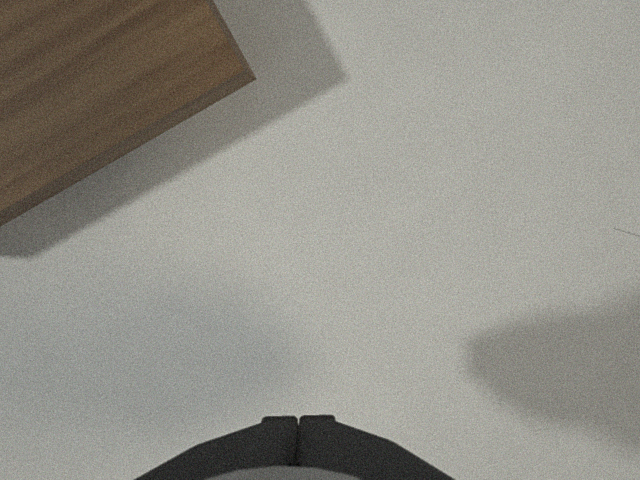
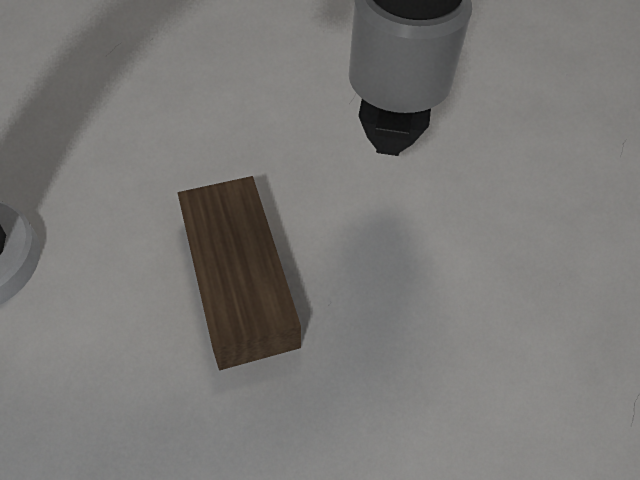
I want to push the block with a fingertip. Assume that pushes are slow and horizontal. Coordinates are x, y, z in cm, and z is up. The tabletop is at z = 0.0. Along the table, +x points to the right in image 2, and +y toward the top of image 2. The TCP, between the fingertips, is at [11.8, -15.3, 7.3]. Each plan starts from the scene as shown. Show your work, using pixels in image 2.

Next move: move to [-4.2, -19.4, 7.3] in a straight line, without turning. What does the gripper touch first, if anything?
Path of the gripper's tip: [388, 145] to [148, 186]
Height above the table: 7.3 cm to 7.3 cm
Nothing is in the way.
Answer: Nothing

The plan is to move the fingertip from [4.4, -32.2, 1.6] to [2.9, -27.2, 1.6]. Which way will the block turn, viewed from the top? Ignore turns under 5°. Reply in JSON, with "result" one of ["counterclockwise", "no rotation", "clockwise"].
Center of mass: [236, 267]
Path: [275, 408] to [255, 335]
The line of the push goes through the center of mass.
That leaves almost no lever to turn it.
Answer: {"result": "no rotation"}

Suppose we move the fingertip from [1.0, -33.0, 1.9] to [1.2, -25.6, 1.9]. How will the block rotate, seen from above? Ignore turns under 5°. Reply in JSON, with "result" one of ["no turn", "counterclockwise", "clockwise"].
Center of mass: [236, 267]
Path: [218, 420] to [232, 310]
Looking along the push, its line passes 0.1 cm right of the center of mass.
That leaves almost no lever to turn it.
Answer: {"result": "no turn"}
